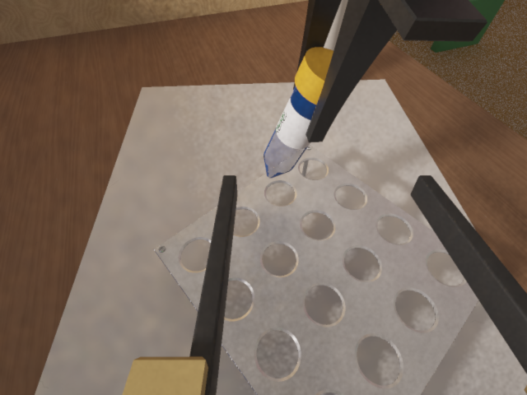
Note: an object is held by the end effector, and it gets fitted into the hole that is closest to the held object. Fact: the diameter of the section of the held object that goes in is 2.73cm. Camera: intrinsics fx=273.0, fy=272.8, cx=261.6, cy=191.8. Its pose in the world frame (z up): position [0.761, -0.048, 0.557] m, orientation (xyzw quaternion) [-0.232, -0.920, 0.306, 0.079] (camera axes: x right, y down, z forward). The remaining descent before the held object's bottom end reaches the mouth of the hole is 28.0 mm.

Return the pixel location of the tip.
(270, 175)

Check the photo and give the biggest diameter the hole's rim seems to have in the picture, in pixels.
29 px

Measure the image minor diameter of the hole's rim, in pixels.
23 px

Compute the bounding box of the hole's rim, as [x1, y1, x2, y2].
[265, 181, 295, 205]

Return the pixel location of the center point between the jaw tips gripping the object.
(306, 115)

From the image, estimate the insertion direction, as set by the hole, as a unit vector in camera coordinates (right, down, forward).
[0.00, 0.60, 0.80]

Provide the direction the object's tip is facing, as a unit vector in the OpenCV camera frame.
[-0.28, 0.49, 0.83]

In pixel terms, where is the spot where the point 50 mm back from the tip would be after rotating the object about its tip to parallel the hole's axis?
(272, 131)

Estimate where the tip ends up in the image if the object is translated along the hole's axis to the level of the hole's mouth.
(269, 193)

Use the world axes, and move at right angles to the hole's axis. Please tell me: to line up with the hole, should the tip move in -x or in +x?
-x

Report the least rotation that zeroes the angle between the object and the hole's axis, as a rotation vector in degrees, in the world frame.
[13, 11, 0]

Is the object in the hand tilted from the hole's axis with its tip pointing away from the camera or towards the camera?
Away

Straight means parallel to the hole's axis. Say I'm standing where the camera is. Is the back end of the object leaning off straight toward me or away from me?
Toward

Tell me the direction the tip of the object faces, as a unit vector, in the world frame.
[0.20, -0.23, -0.95]

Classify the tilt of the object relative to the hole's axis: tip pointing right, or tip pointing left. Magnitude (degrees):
Left, 16.8°

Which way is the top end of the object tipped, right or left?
It's tipped right.
